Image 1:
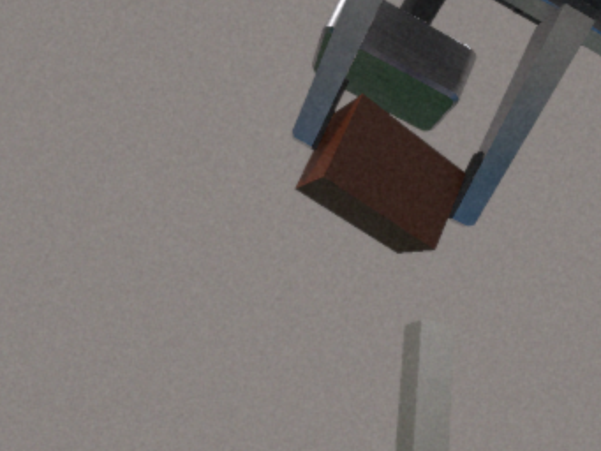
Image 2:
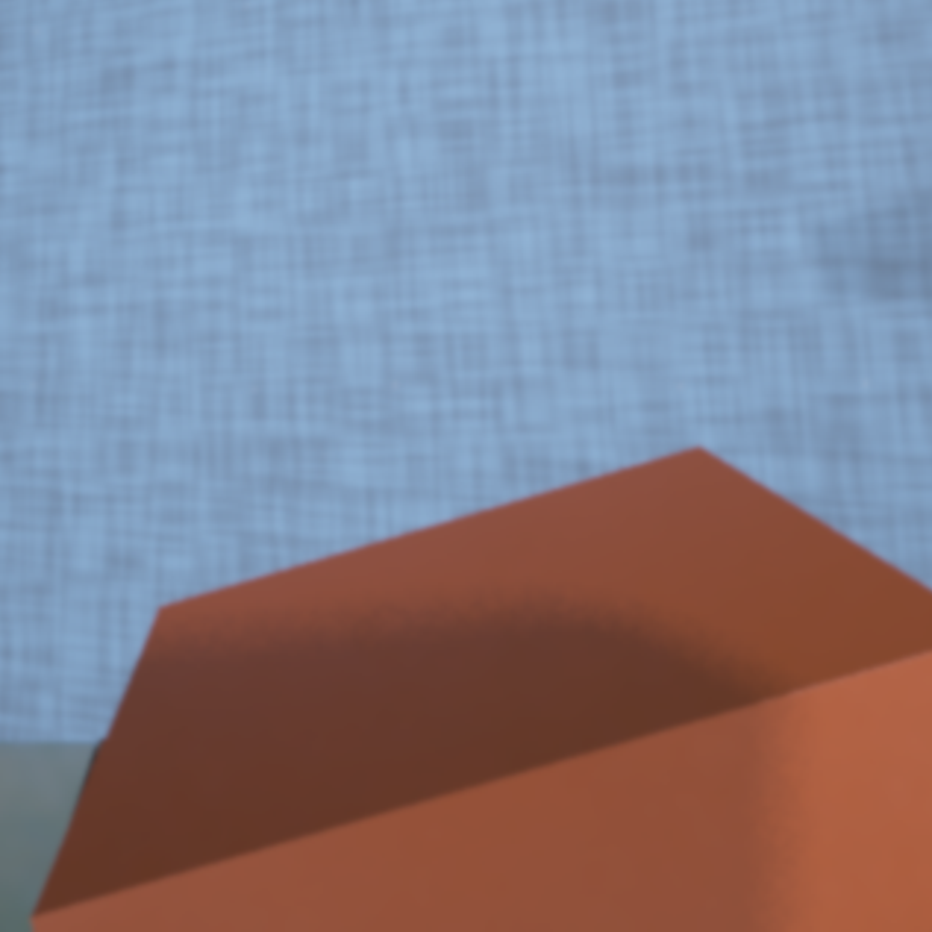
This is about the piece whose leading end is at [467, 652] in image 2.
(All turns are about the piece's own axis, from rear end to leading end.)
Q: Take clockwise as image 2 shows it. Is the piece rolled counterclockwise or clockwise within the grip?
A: counterclockwise
